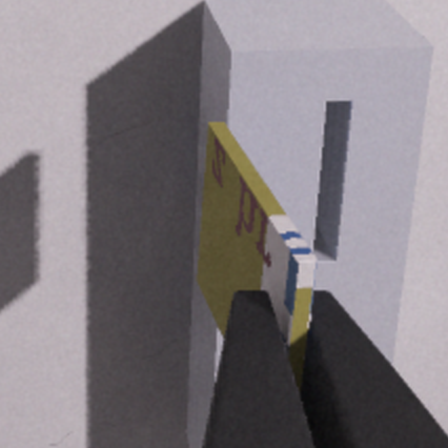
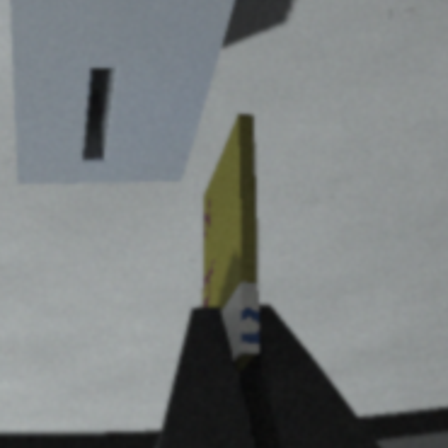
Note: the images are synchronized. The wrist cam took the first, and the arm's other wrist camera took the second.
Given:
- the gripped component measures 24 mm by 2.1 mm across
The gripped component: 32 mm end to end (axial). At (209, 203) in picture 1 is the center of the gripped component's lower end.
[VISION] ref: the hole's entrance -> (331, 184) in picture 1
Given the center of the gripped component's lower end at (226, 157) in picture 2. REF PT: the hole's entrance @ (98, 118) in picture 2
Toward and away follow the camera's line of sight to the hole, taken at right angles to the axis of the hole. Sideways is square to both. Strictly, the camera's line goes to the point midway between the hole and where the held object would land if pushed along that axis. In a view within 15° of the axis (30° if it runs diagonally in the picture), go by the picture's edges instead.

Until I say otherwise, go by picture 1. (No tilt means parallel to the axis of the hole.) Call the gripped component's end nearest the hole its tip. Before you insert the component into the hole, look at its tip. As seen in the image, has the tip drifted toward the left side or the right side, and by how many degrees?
The left side, 6 degrees
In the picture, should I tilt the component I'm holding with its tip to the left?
No
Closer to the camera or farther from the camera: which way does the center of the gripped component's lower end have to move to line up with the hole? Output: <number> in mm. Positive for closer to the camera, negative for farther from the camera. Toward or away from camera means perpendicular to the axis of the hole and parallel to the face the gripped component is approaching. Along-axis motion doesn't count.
-8.5
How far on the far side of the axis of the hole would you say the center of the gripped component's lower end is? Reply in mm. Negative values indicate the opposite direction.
-8.5
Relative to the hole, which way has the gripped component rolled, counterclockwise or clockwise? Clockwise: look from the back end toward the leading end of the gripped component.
clockwise
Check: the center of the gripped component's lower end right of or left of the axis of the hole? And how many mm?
left, 15.9 mm
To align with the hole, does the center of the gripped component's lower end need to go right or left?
right
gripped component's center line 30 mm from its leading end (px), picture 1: (289, 347)
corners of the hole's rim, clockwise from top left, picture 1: (326, 102), (350, 101), (335, 261), (312, 261)
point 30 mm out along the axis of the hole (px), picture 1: (408, 318)
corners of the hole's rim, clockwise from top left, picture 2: (91, 68), (116, 68), (104, 160), (83, 160)
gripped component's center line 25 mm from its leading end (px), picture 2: (227, 327)
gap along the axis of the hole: 6.1 mm
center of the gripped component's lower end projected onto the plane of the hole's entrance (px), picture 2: (221, 120)
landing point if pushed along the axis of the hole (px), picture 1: (201, 180)
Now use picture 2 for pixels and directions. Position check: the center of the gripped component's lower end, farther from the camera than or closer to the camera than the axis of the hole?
farther
